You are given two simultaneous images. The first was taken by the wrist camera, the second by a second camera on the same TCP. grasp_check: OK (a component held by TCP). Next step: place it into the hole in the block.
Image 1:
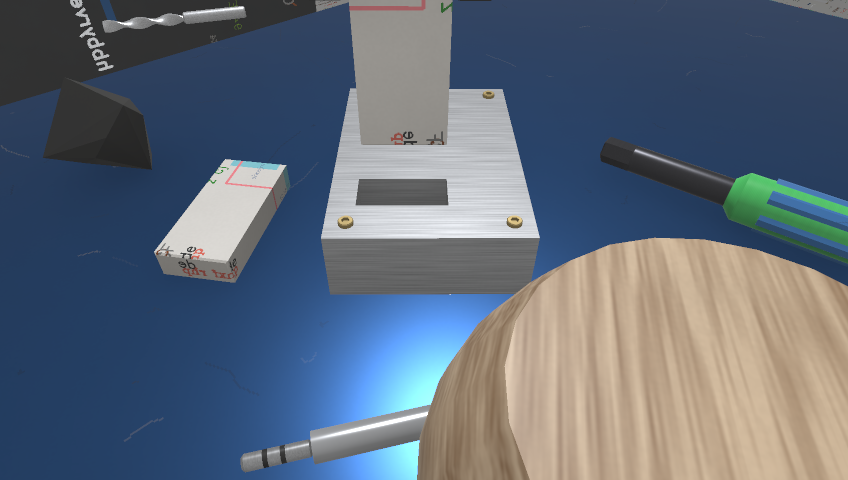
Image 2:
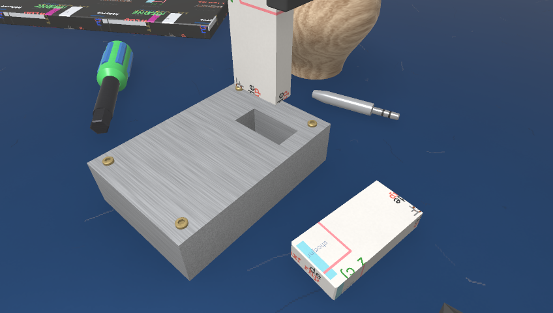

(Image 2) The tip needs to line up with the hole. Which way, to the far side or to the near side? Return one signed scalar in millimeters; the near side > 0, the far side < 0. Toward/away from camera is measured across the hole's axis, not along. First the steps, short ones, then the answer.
Image 2: tip at (261, 91), hole at (265, 125)
Image 1: tip at (404, 136), hole at (402, 191)
Let g be the gap along the axis, d the offset away from image 2's camera, and s the offset to the right in image 2
s ≈ -1.3 mm
In image 2 it looks 13.0 mm out along the axis: 0.8 g + 0.61 d = 13.0
In image 1 it looks 13.7 mm out along the axis: 0.8 g - 0.46 d - 0.4 s = 13.7
Solving: g = 16.4 mm, d = -0.2 mm
Answer: -0.2
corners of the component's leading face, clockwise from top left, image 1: (365, 129), (443, 129), (444, 144), (363, 145)
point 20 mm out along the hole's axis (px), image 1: (400, 126)
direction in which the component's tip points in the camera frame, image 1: [-0.01, 0.74, 0.67]
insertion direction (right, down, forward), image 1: [-0.01, 0.74, 0.67]
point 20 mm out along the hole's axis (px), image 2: (265, 82)
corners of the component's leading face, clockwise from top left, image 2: (236, 86), (249, 78), (288, 96), (275, 105)
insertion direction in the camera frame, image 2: [-0.01, 0.74, 0.67]
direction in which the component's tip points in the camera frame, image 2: [-0.01, 0.74, 0.67]
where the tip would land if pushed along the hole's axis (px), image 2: (262, 125)
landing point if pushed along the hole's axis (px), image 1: (405, 189)
